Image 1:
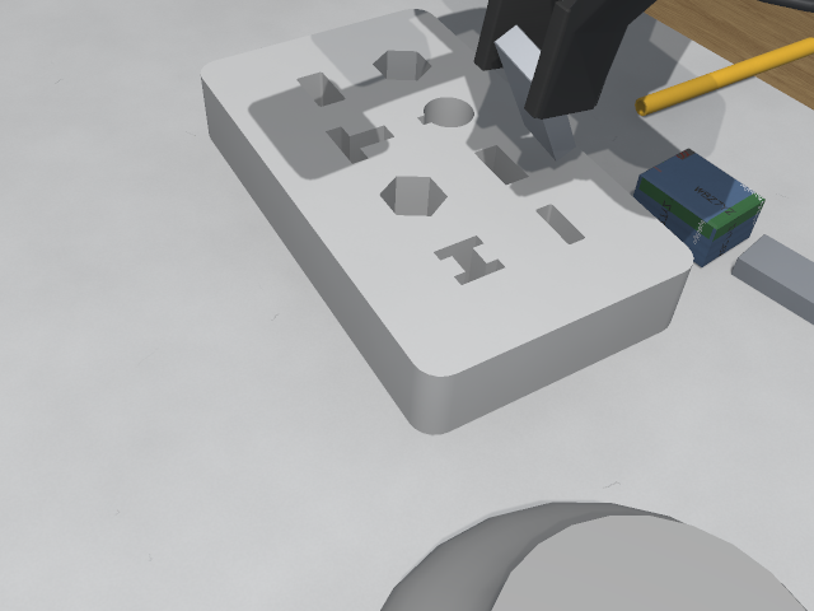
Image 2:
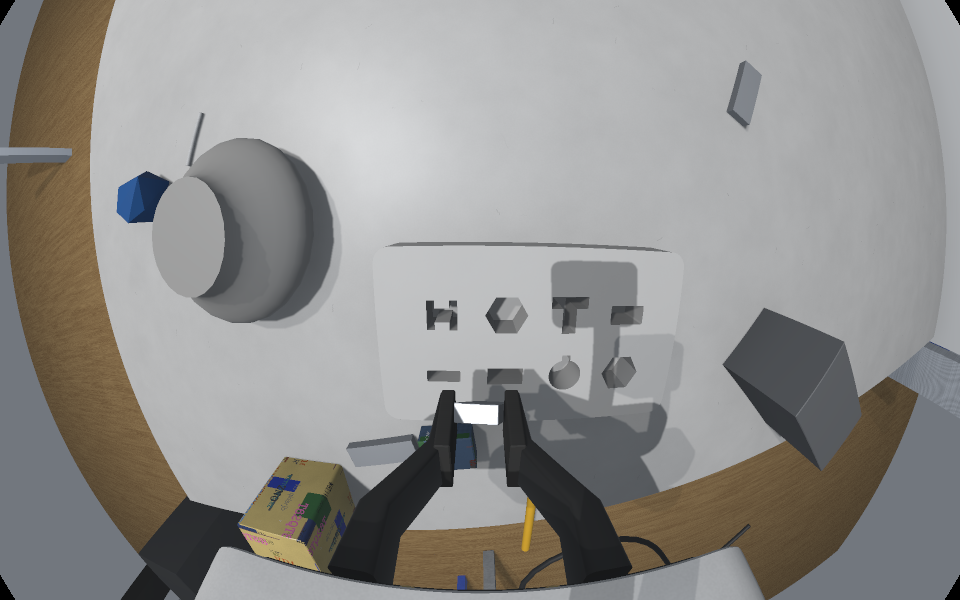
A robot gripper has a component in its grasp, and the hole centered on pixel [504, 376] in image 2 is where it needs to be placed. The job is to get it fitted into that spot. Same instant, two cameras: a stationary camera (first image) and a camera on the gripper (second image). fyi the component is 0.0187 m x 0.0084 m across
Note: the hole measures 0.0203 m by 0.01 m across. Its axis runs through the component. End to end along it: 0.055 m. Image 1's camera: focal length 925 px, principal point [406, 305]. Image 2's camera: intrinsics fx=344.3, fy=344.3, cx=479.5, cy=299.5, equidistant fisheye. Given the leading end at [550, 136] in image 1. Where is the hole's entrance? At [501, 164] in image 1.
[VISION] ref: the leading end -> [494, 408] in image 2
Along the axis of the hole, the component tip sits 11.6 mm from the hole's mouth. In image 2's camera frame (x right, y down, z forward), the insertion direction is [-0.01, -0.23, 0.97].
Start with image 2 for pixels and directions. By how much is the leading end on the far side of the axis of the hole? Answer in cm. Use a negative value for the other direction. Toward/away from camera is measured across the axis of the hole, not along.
+1.38
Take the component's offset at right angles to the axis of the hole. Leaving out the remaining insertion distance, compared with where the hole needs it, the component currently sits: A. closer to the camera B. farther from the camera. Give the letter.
B
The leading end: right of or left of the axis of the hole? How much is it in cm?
left, 0.83 cm
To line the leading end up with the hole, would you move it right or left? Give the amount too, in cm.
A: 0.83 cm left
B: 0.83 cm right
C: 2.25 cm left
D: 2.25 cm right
B
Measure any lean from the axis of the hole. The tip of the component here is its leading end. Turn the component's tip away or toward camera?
toward
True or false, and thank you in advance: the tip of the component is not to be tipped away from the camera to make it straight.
True
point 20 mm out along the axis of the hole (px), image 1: [508, 118]
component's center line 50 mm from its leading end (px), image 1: [525, 60]
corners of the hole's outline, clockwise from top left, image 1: [473, 152], [496, 144], [529, 176], [505, 185]
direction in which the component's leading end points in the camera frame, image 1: [0.29, 0.29, 0.91]
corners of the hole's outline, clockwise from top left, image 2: [487, 368], [522, 368], [522, 383], [487, 384]
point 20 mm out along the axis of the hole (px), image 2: [507, 393]
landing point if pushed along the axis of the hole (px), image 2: [493, 398]
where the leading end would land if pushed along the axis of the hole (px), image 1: [545, 162]
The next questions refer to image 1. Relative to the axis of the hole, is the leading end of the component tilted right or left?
right
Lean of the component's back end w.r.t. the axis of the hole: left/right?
left
